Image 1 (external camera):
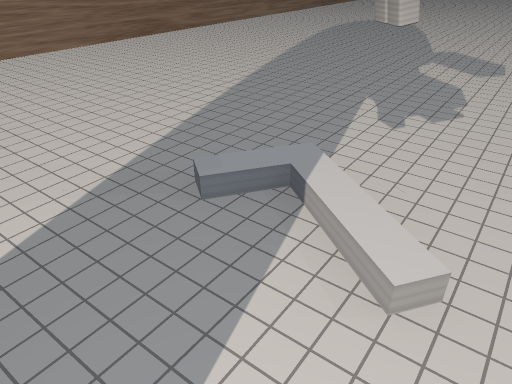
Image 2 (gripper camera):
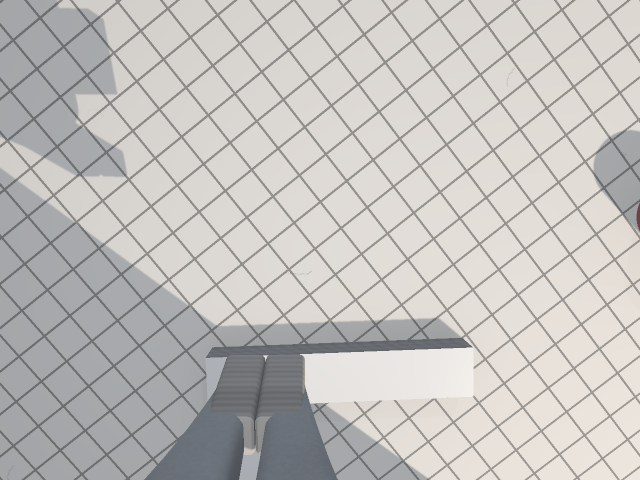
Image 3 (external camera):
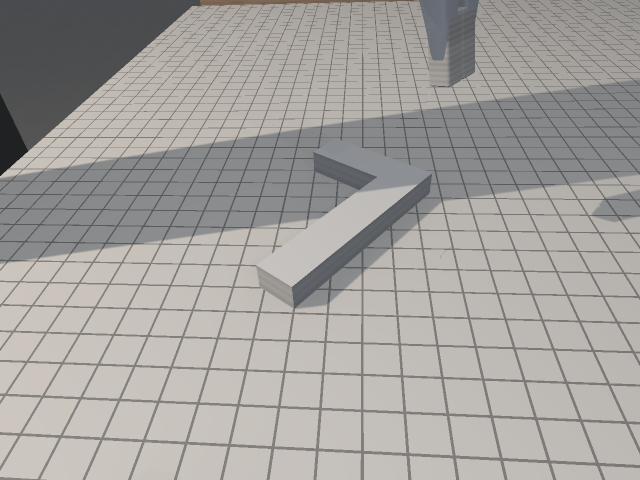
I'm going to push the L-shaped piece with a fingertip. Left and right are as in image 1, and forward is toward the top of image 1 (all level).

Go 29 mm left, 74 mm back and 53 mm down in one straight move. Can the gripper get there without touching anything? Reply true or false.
true
